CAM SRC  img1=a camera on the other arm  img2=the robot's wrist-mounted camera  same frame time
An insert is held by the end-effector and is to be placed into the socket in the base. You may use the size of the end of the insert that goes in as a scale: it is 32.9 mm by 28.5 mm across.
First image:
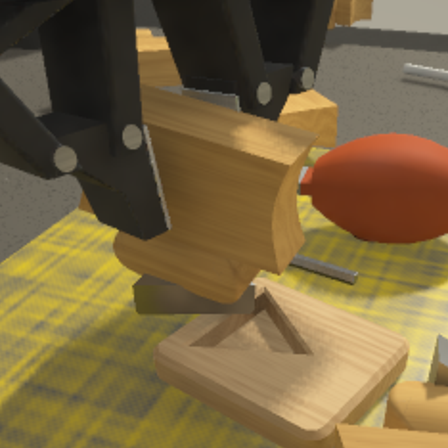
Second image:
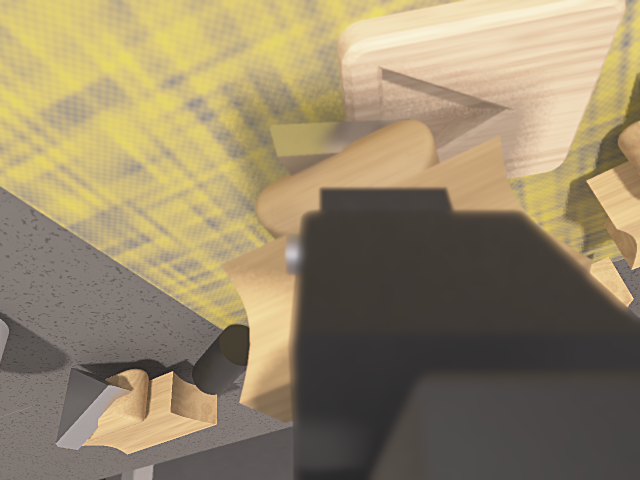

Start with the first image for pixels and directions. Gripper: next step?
Tilt the insert's back end 5 degrees left and 5 degrees to the far side, pivoting on its tip. Turn it 15 degrees clockwise, as seen from its back end. Move the insert 15.7 mm right and 14.6 mm to the near side. Then push it straight in.
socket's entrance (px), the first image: (253, 326)
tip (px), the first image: (195, 294)
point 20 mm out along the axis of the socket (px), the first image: (249, 264)
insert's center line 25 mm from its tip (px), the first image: (192, 217)
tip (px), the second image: (336, 153)
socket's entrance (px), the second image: (425, 127)
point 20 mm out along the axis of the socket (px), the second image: (449, 189)
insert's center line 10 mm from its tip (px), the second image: (348, 183)
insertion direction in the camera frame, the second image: [-0.12, -0.79, 0.60]
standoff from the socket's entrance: 2.7 mm
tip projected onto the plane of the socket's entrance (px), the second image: (335, 145)
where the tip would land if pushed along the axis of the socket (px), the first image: (196, 302)
